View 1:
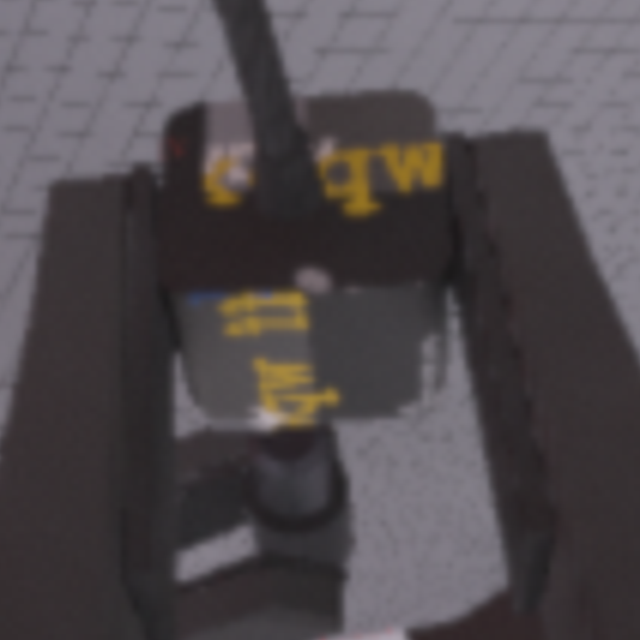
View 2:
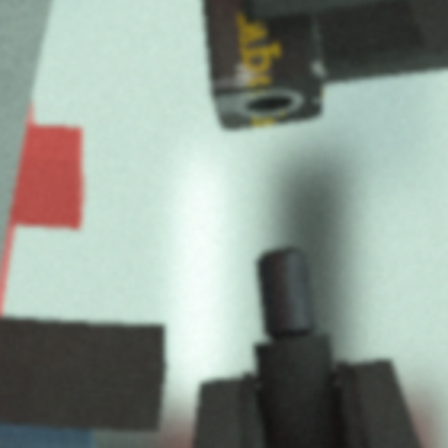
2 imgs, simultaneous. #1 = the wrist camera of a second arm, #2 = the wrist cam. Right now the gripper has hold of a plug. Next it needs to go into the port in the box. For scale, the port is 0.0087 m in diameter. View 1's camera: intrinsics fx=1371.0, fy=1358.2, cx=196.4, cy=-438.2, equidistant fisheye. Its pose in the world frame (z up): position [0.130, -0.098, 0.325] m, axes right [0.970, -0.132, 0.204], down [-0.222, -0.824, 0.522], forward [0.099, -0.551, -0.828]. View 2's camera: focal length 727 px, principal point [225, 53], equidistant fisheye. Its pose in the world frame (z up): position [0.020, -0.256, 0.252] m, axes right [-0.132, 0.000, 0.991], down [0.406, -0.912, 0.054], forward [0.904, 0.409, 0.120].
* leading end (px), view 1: [287, 439]
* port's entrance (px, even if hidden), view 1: [306, 332]
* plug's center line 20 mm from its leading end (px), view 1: [299, 507]
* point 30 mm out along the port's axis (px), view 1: [322, 463]
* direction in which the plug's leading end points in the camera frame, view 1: [-0.12, -0.88, -0.46]
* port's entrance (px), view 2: [269, 104]
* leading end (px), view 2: [280, 250]
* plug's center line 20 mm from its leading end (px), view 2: [295, 377]
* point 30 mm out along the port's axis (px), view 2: [292, 277]
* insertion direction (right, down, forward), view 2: [-0.10, -0.90, 0.43]
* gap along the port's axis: 25.9 mm
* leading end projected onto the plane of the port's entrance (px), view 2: [260, 97]
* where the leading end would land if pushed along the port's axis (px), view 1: [267, 322]
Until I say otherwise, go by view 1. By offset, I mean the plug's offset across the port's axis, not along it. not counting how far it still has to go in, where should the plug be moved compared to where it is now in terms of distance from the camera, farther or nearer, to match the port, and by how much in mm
nearer, 1.7 mm
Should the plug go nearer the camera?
Yes
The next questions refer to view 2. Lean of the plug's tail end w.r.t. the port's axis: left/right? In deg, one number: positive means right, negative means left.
0.0
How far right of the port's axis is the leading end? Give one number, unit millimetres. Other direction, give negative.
-1.3
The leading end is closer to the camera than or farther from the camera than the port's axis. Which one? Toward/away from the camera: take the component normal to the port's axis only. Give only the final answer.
closer
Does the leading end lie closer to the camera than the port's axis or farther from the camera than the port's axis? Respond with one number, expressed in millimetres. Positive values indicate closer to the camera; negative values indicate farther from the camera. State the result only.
3.4
